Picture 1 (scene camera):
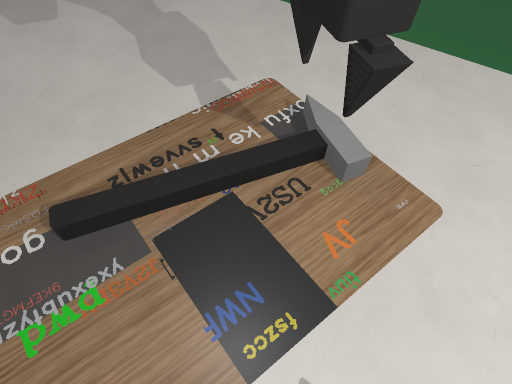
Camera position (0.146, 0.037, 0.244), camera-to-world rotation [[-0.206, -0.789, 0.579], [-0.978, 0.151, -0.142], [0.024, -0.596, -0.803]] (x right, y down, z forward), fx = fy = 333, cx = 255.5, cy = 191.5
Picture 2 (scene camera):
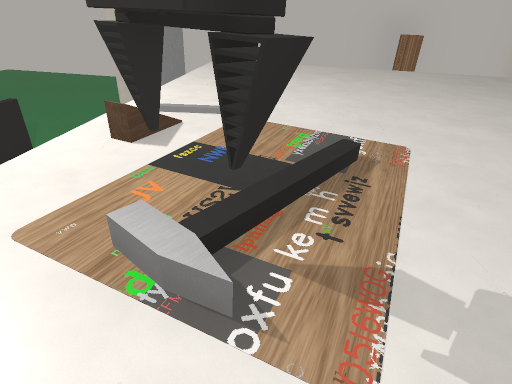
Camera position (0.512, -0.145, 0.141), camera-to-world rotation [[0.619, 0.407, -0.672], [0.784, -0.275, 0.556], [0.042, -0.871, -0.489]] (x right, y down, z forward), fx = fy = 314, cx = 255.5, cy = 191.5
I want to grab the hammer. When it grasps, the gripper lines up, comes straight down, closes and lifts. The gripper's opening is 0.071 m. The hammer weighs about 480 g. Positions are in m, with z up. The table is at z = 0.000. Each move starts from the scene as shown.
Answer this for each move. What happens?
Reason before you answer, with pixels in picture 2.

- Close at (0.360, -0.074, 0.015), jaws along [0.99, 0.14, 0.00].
Open fingertips: (158, 212) and (225, 261)
Their height above the table: 0.015 m
Way in: clear.
The fingers overlap it by 0.004 m from their tips.
Width at the pads: 0.023 m
Once gripped, the pads press on it head-on.
Weight: about 480 g
Center of mass: (187, 236), 0.002 m horizontally from the middle of where it's gripped
The pads can hold that.
Answer: It's held firmly, and lifts cleanly.

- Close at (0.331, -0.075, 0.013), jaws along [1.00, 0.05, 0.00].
Open fingertips: (147, 197) and (194, 242)
Their height above the table: 0.013 m
Way in: a finger hits the hammer at (197, 233).
Answer: A finger hits the hammer on the way in.

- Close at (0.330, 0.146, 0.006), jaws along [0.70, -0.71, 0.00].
Open fingertips: (360, 172) and (350, 147)
Their height above the table: 0.006 m
Way in: clear.
The fingers overlap it by 0.013 m from their tips.
They only catch its edge, so the first finger pushes it aside.
Answer: A finger catches its edge, and pushes it aside.
